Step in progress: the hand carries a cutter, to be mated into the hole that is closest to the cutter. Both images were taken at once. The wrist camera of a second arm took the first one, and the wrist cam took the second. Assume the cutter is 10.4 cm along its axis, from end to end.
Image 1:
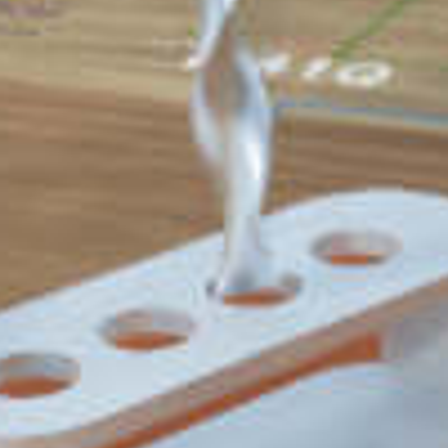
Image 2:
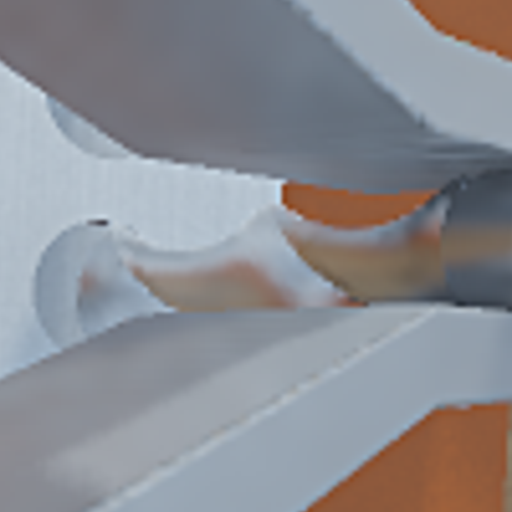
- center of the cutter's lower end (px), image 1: (249, 285)
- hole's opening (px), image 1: (254, 286)
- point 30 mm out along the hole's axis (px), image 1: (241, 60)
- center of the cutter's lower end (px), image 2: (104, 283)
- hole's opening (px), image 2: (100, 292)
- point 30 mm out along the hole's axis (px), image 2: (252, 275)
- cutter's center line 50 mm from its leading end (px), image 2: (434, 252)
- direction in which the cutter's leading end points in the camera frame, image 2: [-0.59, -0.01, 0.81]
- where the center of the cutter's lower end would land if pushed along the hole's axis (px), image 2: (102, 284)
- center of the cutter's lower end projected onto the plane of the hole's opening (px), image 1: (249, 288)

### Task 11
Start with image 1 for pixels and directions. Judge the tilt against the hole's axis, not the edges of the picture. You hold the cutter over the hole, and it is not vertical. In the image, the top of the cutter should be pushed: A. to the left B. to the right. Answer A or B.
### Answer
B

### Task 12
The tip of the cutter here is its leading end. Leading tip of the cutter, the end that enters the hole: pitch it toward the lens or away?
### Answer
Away

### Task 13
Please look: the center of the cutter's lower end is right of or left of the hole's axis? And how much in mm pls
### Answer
left, 1 mm

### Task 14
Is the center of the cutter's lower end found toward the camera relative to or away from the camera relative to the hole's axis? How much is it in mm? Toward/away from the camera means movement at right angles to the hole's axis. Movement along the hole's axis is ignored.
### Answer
0 mm

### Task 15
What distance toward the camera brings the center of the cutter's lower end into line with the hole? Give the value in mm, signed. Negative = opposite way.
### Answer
0
